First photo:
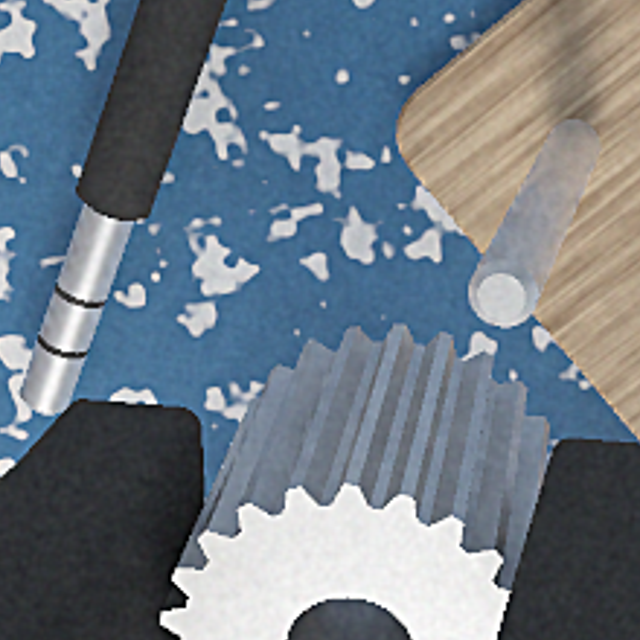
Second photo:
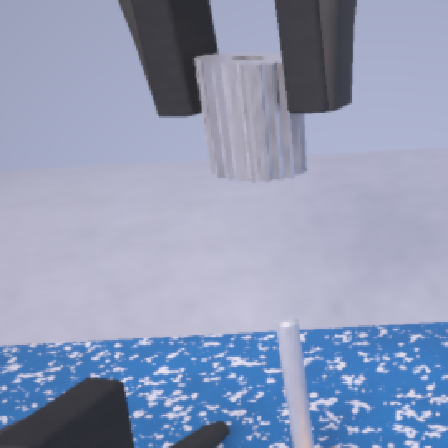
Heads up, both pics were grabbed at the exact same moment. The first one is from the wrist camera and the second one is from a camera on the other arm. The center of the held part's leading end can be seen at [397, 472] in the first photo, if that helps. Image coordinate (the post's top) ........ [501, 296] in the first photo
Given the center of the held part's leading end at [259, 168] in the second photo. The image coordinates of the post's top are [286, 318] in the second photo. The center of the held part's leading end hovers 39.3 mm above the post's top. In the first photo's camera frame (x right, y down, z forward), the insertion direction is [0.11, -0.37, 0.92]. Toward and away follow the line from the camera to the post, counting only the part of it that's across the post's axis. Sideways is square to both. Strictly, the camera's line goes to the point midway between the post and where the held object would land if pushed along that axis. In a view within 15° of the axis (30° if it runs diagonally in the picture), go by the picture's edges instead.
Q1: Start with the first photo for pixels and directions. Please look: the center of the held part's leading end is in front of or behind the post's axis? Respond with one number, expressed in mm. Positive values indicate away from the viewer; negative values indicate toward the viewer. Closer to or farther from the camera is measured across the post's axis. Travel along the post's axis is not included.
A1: 1.1
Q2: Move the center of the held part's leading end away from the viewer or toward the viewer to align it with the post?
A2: toward
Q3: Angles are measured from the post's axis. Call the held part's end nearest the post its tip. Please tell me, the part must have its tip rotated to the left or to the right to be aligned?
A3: To the right.
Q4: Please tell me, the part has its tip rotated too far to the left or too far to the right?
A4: Too far to the left.
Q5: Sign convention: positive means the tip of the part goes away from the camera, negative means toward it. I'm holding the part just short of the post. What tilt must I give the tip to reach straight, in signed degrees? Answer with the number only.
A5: 2
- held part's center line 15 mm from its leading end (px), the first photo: [369, 581]
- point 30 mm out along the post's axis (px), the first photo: [443, 419]
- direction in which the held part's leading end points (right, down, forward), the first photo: [0.04, -0.45, 0.89]
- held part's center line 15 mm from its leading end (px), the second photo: [252, 100]
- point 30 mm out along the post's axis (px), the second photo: [271, 207]
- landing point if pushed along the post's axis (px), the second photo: [280, 319]
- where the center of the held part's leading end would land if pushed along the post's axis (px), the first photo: [483, 300]
